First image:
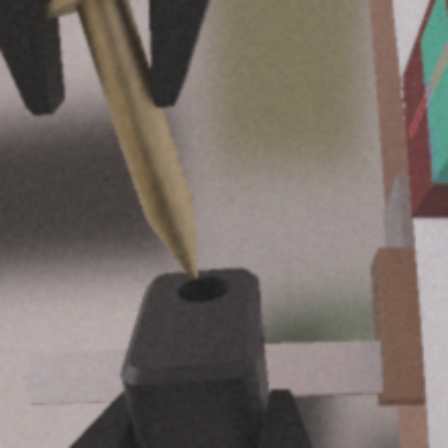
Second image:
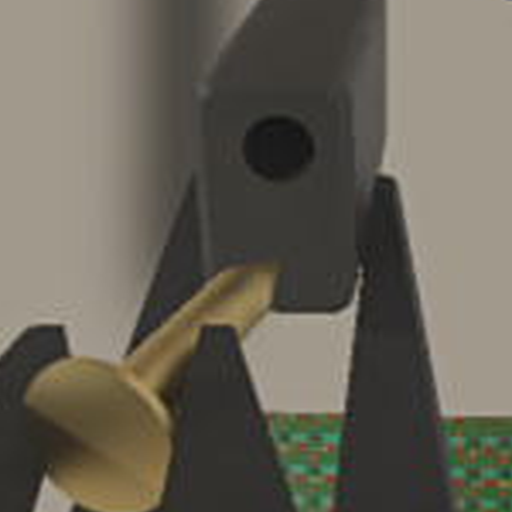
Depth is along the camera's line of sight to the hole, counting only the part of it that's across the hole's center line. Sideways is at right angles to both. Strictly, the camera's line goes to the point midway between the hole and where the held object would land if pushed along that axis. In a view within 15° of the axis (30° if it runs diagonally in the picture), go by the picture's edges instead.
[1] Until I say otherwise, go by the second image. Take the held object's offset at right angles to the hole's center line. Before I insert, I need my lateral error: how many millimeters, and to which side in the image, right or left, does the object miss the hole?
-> 4 mm, right
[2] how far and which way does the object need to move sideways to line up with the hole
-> 4 mm left
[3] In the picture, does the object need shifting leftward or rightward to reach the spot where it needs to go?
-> It needs shifting leftward.
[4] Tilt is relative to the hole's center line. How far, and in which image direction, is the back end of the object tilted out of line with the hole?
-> 14° to the left
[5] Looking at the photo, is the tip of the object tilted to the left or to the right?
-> To the right.
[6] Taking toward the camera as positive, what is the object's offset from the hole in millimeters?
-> -8 mm
